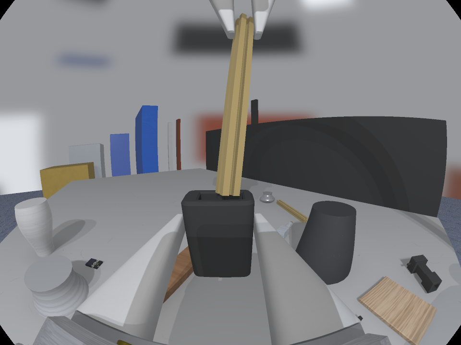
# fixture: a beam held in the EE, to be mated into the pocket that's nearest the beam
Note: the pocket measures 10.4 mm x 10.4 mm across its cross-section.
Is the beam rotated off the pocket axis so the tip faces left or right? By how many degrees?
Left, 7 deg
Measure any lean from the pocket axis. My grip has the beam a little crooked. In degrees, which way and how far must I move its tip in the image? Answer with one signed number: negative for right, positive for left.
-7°
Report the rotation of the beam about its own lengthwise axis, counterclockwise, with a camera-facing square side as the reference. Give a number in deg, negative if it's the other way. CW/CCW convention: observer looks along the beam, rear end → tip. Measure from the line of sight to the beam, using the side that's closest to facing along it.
26
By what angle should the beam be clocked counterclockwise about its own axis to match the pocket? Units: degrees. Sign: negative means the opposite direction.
-26
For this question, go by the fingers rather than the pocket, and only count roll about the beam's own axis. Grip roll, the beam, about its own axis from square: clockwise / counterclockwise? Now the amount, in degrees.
Counterclockwise, 27 deg
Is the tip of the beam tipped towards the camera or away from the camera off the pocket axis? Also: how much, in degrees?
Towards, 13 deg
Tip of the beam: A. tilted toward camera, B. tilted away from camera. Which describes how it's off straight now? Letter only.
A
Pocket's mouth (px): (233, 195)
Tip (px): (227, 194)
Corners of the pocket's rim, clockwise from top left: (224, 191), (242, 191), (243, 198), (224, 198)
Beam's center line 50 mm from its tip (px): (236, 105)
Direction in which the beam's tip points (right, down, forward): [-0.10, 0.99, 0.04]
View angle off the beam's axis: 81 deg
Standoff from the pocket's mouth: 2 mm
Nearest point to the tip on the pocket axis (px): (233, 191)
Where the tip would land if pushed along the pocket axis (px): (227, 197)
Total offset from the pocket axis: 5 mm
